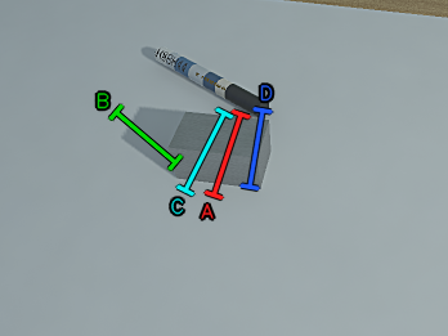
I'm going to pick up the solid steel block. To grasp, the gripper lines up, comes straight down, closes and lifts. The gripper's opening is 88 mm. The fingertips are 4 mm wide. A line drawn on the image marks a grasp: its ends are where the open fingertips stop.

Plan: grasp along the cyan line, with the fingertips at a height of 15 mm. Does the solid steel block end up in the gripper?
Yes.
